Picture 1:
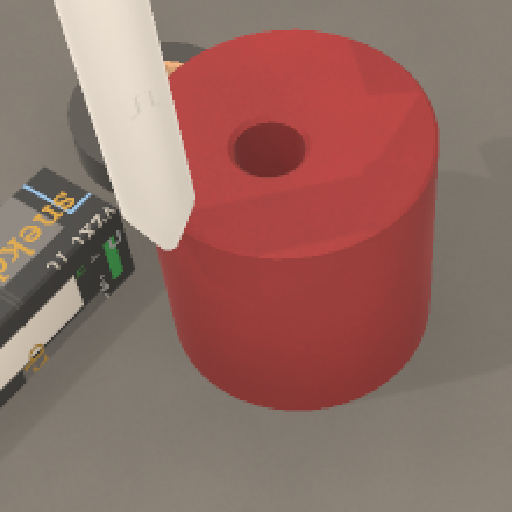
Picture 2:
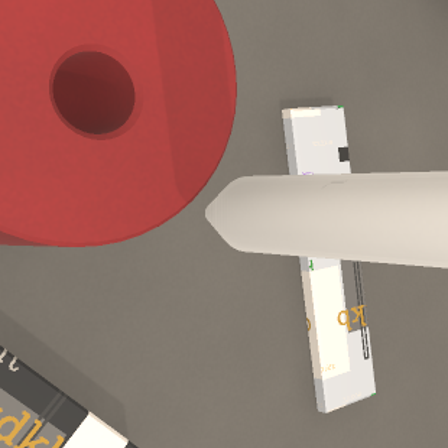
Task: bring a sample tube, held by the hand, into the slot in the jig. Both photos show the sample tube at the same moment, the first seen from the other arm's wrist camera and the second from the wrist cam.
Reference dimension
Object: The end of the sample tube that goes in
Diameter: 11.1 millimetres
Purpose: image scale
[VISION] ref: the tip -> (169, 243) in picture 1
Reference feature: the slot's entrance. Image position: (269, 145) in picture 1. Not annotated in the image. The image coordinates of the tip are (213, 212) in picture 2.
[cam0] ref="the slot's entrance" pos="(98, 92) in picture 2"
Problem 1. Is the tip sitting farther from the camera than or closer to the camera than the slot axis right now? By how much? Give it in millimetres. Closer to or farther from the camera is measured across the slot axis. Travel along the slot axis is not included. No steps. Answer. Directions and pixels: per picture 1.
Closer, 16.9 mm

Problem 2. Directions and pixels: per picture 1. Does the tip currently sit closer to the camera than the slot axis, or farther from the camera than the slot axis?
Closer

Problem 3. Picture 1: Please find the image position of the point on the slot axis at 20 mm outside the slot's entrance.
(258, 52)

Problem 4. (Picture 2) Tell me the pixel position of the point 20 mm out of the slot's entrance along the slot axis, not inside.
(169, 74)

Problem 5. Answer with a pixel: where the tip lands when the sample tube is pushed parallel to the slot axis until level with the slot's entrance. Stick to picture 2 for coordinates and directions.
(212, 213)

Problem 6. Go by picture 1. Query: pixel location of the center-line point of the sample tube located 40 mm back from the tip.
(114, 45)

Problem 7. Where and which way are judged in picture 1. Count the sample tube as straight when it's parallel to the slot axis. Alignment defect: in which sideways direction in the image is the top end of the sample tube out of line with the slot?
Left

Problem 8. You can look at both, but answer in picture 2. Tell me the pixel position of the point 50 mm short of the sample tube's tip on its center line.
(444, 219)

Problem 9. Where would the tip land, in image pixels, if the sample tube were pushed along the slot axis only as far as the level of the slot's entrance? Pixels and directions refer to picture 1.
(169, 244)
